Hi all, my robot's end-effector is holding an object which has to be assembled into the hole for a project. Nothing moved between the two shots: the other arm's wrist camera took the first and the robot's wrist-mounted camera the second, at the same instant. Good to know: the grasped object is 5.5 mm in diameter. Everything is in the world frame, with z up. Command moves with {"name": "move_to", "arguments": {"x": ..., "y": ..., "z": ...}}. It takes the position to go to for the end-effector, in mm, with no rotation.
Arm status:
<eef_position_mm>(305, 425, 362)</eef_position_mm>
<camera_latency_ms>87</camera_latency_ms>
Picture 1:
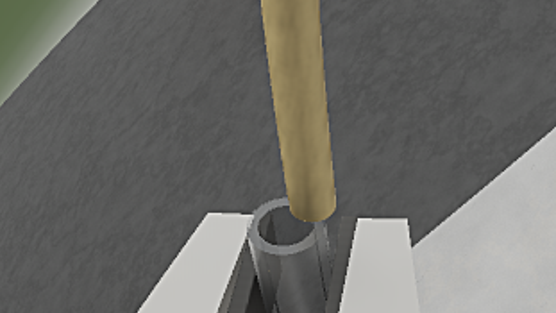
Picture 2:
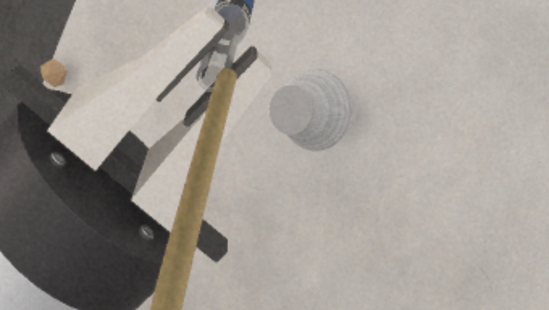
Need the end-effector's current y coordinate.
425
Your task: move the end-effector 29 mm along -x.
{"name": "move_to", "arguments": {"x": 276, "y": 425, "z": 362}}
